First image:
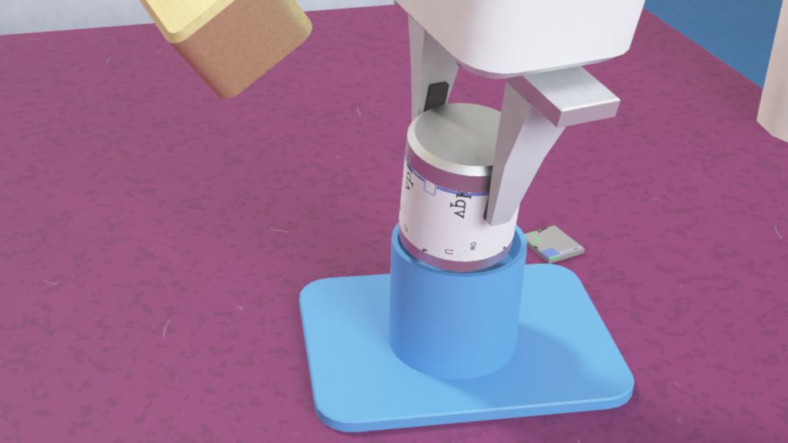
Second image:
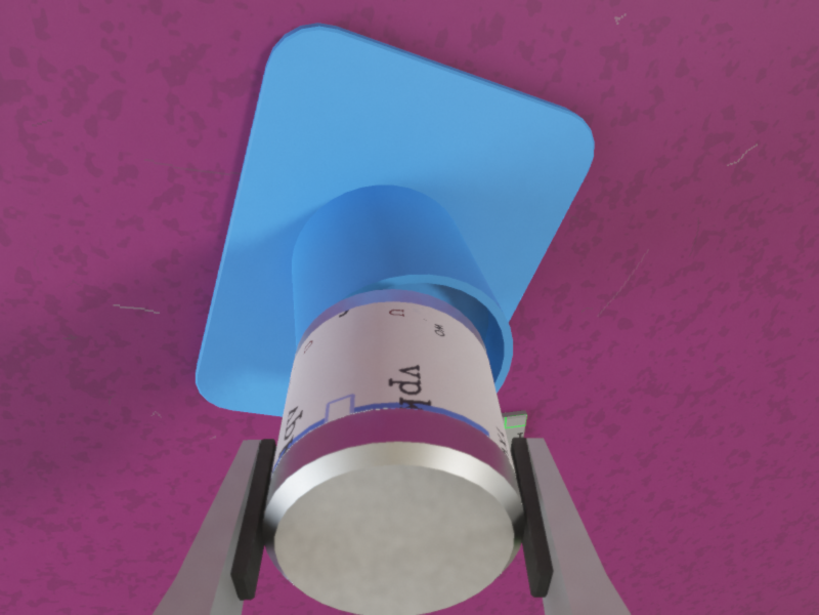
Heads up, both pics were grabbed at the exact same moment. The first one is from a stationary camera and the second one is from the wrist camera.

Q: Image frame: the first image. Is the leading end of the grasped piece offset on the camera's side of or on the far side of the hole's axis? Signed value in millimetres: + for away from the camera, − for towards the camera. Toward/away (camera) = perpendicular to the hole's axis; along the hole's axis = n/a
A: -6
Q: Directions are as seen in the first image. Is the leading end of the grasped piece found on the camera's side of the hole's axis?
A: yes
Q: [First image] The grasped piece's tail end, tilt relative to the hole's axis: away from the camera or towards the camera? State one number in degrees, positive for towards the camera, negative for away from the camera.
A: +8
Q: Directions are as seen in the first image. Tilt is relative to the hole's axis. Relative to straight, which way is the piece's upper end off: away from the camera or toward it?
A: Its upper end is off toward the camera.
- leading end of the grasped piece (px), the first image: (454, 237)
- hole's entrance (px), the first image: (459, 239)
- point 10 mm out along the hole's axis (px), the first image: (461, 213)
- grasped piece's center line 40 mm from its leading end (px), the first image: (468, 138)
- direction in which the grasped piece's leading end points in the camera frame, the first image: [-0.07, 0.77, 0.63]
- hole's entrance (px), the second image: (408, 367)
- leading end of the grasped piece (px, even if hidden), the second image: (391, 365)
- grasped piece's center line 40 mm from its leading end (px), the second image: (394, 538)
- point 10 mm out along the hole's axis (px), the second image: (417, 400)
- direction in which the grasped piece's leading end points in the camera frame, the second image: [-0.04, -0.54, 0.84]
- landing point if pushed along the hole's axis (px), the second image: (387, 352)
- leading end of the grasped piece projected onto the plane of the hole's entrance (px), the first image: (454, 248)
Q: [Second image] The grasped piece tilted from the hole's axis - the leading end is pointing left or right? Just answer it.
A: right
